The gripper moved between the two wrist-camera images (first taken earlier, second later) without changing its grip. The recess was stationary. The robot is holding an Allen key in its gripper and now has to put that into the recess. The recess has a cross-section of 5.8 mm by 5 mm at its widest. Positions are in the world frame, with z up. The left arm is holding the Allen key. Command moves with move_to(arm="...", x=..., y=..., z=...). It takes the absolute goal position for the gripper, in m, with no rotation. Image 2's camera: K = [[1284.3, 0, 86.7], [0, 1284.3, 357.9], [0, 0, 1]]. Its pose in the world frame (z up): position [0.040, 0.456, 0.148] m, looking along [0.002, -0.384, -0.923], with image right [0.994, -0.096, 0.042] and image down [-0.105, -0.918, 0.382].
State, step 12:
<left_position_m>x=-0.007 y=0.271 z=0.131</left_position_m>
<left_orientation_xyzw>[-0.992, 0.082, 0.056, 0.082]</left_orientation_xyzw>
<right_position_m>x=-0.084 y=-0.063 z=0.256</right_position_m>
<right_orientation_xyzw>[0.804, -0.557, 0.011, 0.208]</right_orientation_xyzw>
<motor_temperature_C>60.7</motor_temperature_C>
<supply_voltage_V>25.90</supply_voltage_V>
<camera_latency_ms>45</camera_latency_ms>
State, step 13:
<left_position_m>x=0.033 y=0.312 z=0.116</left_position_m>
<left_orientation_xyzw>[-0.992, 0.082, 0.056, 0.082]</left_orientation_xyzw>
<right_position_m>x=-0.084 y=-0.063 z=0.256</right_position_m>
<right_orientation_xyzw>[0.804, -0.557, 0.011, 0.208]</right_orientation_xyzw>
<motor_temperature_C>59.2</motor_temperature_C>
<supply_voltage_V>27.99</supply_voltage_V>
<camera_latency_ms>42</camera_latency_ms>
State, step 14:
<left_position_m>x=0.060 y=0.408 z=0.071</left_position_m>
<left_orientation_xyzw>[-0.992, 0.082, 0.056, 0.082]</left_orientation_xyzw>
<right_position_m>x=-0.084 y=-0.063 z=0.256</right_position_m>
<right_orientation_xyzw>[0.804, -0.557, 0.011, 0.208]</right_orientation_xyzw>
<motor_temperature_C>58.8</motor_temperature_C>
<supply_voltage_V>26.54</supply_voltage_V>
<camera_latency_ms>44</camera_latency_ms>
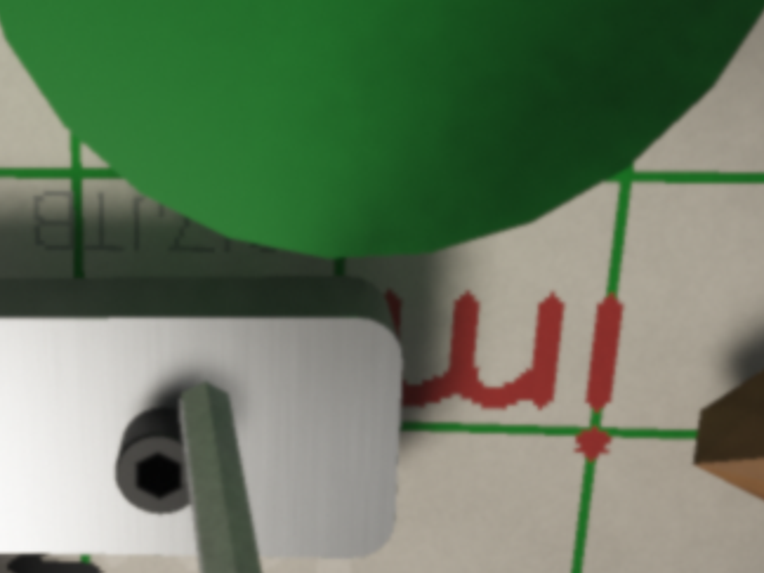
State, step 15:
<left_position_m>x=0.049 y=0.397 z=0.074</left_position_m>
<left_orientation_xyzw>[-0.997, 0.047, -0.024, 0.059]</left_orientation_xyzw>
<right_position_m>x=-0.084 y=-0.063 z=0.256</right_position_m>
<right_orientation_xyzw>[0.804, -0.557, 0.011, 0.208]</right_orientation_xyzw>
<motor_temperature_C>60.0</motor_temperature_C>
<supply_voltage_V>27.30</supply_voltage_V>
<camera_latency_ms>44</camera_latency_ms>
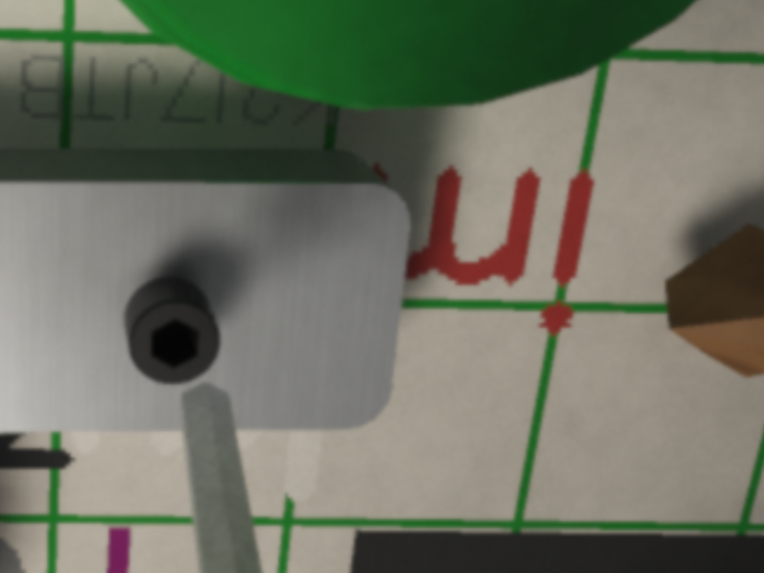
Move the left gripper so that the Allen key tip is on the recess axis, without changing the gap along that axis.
move_to(arm="left", x=0.047, y=0.400, z=0.074)

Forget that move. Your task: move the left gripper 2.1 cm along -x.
move_to(arm="left", x=0.028, y=0.397, z=0.074)

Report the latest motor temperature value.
60.0 C
